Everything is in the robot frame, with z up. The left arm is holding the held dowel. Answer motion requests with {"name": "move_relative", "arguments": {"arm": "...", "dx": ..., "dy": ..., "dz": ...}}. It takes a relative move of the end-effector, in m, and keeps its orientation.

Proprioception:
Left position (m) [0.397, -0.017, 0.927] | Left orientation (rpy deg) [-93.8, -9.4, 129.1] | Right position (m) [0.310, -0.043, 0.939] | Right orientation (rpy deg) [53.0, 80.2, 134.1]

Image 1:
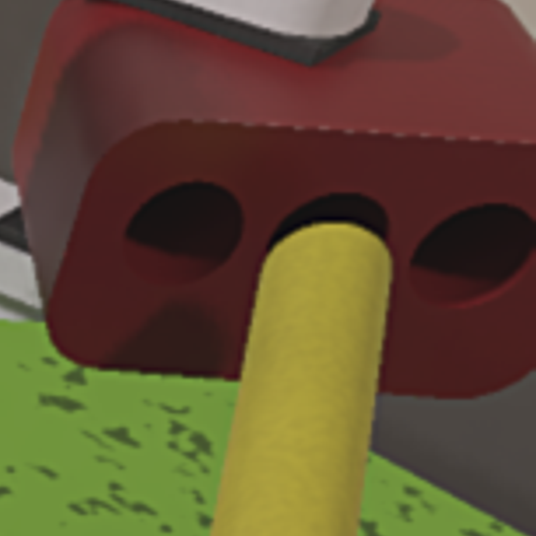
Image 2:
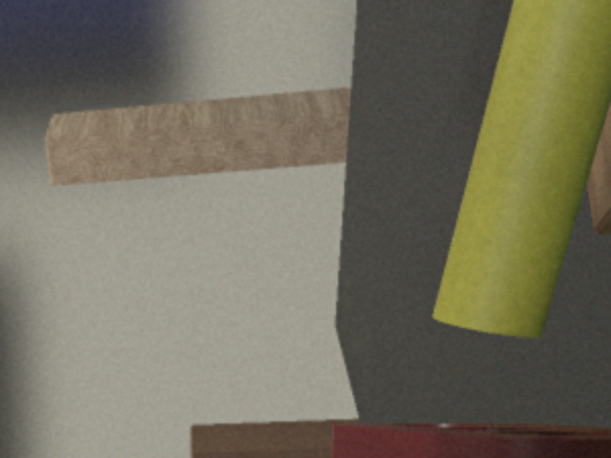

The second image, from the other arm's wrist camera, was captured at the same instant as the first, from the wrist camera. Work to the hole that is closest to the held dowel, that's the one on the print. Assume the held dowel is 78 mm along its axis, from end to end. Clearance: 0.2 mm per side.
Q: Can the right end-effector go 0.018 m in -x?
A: {"name": "move_relative", "arguments": {"arm": "right", "dx": -0.018, "dy": 0.000, "dz": 0.000}}
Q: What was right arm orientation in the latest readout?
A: [53.0, 80.2, 134.1]
